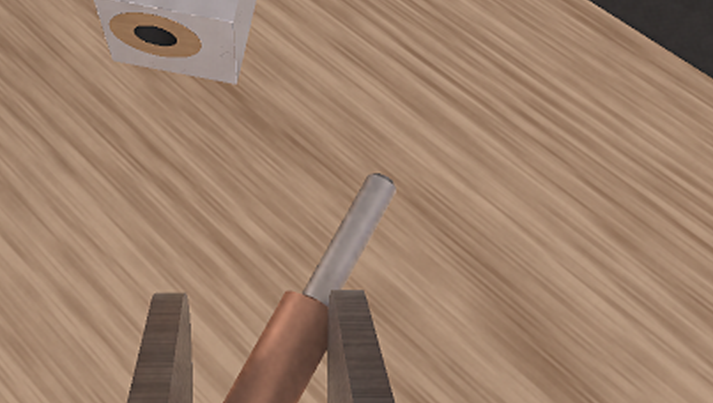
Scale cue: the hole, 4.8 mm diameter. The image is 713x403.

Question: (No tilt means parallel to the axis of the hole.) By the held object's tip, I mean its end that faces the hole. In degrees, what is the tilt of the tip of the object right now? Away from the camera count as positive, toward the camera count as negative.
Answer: -2°
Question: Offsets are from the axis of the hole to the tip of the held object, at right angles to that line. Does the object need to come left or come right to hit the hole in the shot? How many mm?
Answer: Left, 28.9 mm
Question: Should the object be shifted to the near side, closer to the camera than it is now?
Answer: Yes
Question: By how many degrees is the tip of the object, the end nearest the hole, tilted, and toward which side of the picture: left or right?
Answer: 17° to the right
